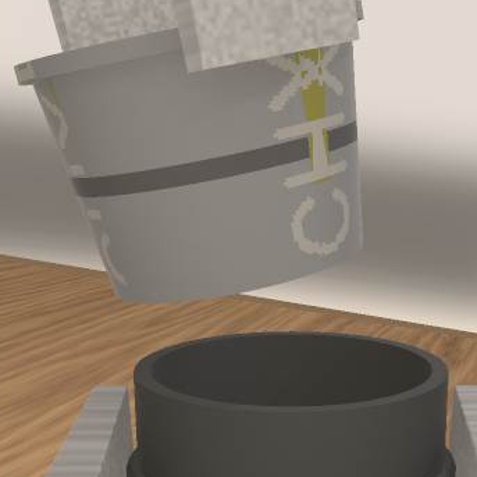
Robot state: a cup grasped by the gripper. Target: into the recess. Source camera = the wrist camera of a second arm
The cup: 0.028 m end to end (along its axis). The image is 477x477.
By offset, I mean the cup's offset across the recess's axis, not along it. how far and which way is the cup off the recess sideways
6.6 mm left

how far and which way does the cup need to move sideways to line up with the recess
6.6 mm right

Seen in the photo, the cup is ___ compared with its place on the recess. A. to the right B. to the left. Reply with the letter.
B

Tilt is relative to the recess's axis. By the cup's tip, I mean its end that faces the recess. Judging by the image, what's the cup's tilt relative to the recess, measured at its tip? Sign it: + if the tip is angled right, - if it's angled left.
11°

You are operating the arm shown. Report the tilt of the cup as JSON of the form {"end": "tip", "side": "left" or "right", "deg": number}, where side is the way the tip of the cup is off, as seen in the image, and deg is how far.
{"end": "tip", "side": "right", "deg": 11}

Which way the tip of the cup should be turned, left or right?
It should be turned to the left.

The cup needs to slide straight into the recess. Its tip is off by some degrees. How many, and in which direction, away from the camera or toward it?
3 degrees, away from the camera.
